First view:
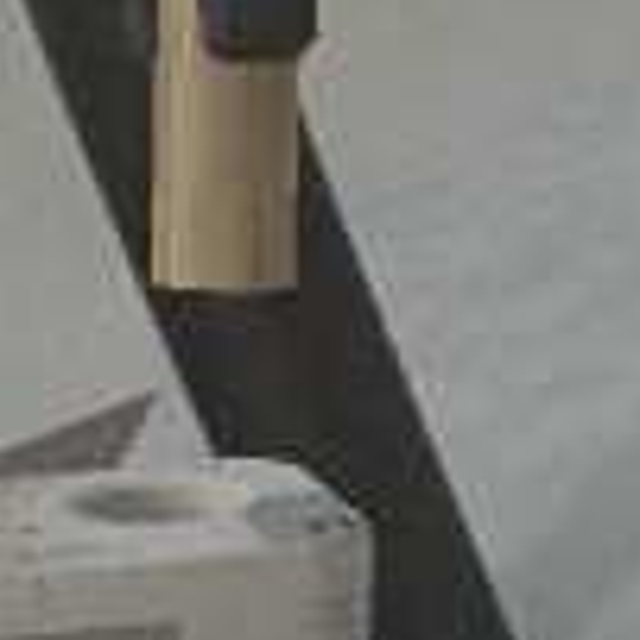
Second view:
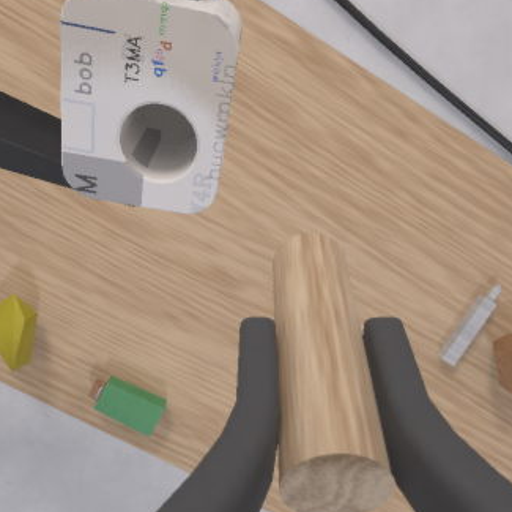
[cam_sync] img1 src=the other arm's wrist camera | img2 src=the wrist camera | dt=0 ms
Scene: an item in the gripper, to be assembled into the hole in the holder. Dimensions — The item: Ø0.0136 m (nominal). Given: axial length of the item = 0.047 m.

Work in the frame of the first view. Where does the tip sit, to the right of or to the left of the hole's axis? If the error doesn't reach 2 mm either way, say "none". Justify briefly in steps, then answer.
Tip at [222, 283], hole at [159, 498]
Gap along the axis ≈ 12.9 mm
Pushed straight in, it lands at [228, 414]
Its miss has a component of 72.6 px to the right
Scale that way ≈ 11.34 px/mm
Offset = 72.6 / 11.34 = 6.4 mm
Final answer: Right

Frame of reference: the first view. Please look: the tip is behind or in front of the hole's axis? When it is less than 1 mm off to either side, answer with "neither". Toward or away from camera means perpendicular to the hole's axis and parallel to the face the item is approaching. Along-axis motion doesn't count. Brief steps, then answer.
The first view: tip at [222, 283], hole at [159, 498]
The second view: tip at [309, 263], hole at [158, 144]
Let g be the gap along the axis, d the offset away from the first view's camera, and s the offset to the right in the first view
s ≈ 6.4 mm
In the first view it looks 20.4 mm out along the axis: 0.97 g + 0.24 d - 0.01 s = 20.4
In the second view it looks 33.7 mm across the axis (right is positive): 0.99 d + 0.13 s = 33.7
Solving: g = 12.9 mm, d = 33.2 mm
Final answer: Behind

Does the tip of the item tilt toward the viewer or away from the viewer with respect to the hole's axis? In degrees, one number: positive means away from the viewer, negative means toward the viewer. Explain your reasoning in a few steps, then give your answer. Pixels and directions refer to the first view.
If it were straight, the item would be seen about 83° from end-on
It's seen about 84° from end-on
Its tail end leans 84 - 83 = 1° away from the viewer, so its tip points toward the viewer
Final answer: -1

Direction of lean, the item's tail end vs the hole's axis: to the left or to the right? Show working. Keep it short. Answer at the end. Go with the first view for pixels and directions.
Tip at [222, 283]
10 mm back along its center line: [225, 179]
If it were straight, that would be at [217, 179]
The difference has a component of 7.7 px to the right
At about 10.52 px/mm, that's 7.7 / 10.52 = 0.7 mm
Its tail end leans asin(0.7 / 10) = 4° that way, so its tip points to the left
Final answer: Right
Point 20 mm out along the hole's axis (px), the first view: [146, 252]
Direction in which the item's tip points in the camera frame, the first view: [-0.02, 0.99, 0.10]
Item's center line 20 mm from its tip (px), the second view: [317, 336]
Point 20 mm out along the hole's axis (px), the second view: [138, 185]
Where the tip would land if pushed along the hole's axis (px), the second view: [304, 232]

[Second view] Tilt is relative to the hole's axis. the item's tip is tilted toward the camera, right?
yes
